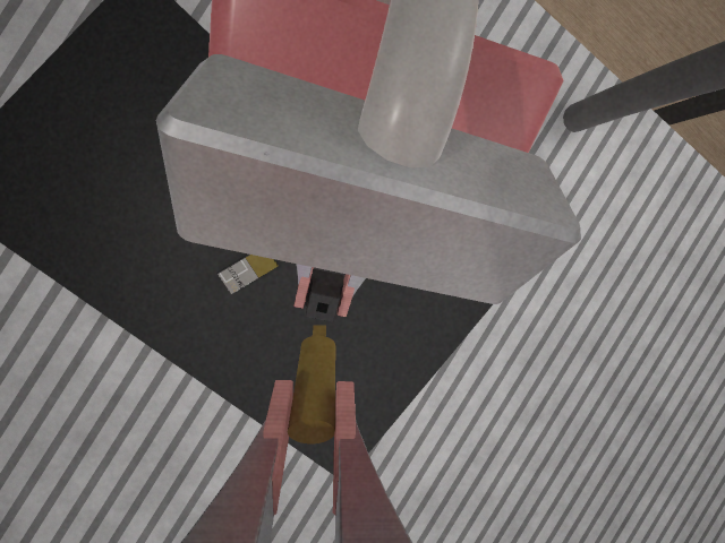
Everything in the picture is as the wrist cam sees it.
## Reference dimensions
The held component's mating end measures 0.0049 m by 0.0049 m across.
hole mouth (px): (322, 307)
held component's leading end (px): (319, 330)
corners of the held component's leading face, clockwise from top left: (313, 324), (326, 325), (325, 335), (313, 335)
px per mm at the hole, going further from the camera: 1.8
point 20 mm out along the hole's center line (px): (320, 333)
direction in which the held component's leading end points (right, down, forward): [-0.06, -0.37, 0.93]
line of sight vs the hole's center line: 32 degrees
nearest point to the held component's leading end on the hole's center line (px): (319, 346)
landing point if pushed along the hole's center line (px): (323, 293)
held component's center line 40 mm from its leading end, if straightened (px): (311, 418)
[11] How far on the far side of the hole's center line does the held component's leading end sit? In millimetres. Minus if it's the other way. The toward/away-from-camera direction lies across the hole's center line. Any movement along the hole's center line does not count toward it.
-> -7.5
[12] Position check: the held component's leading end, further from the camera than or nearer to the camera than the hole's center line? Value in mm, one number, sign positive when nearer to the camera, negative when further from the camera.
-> +7.5
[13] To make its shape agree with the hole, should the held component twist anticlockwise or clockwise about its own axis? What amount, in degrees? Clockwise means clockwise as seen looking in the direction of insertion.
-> Can't tell exactly from this view: probably between 35 degrees clockwise and 5 degrees clockwise. I'd look again from closer, or from another side.
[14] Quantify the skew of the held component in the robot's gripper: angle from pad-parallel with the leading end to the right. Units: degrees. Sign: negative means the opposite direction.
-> -1
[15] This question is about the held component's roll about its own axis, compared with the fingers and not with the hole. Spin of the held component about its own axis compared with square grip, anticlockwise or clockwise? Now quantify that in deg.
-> Unclear from this view: somewhere between 12 degrees clockwise and 18 degrees anticlockwise. A closer look or another angle would help.
